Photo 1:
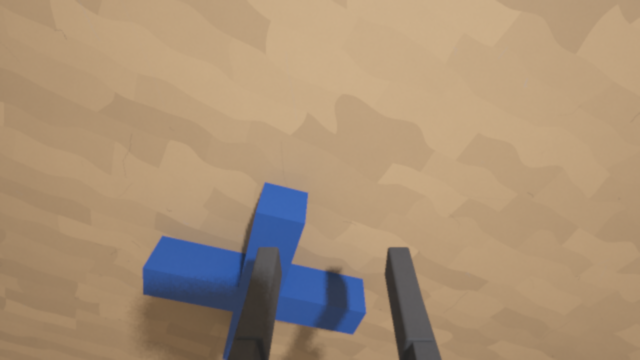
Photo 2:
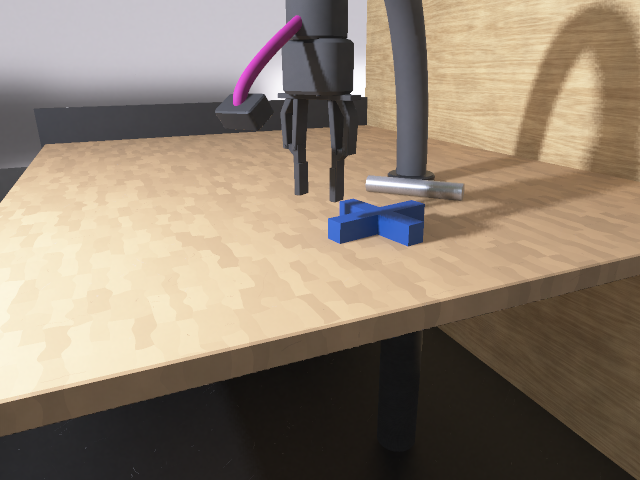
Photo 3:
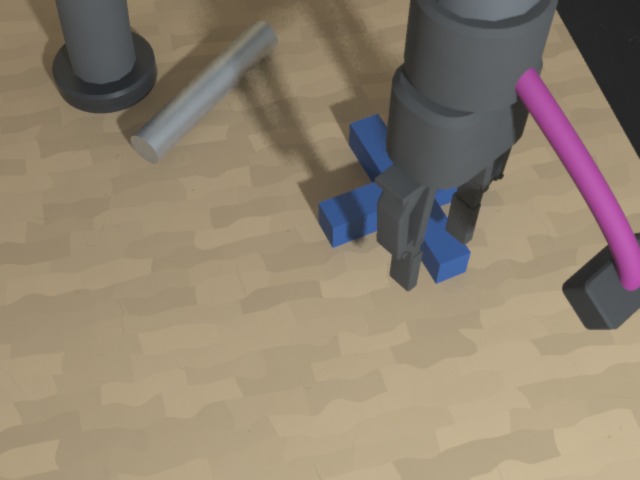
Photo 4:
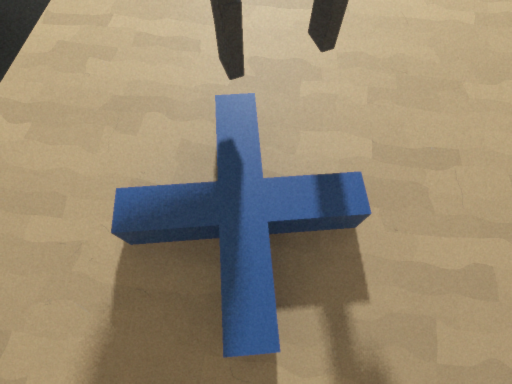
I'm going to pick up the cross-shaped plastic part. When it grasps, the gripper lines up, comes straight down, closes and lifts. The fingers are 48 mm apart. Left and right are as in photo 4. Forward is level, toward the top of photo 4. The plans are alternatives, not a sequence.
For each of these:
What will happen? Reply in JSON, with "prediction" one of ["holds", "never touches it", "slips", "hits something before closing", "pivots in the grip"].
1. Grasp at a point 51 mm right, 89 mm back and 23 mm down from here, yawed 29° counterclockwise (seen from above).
{"prediction": "never touches it"}
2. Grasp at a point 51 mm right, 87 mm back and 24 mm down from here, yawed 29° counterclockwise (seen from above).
{"prediction": "never touches it"}
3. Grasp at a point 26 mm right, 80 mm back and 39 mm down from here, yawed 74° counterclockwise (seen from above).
{"prediction": "holds"}
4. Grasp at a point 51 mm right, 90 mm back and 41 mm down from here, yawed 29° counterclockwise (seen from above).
{"prediction": "slips"}
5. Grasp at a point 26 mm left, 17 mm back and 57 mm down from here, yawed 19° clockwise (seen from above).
{"prediction": "hits something before closing"}
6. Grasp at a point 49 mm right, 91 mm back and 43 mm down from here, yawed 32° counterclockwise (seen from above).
{"prediction": "slips"}
